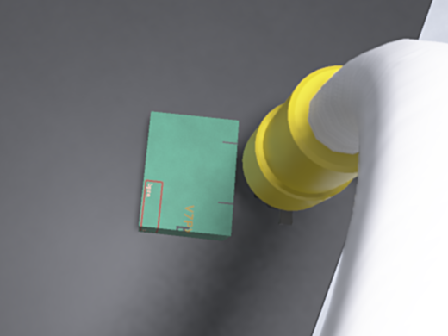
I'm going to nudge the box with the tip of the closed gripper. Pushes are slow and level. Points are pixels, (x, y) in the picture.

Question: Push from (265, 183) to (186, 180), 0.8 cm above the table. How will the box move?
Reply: It slides along with almost no turn.
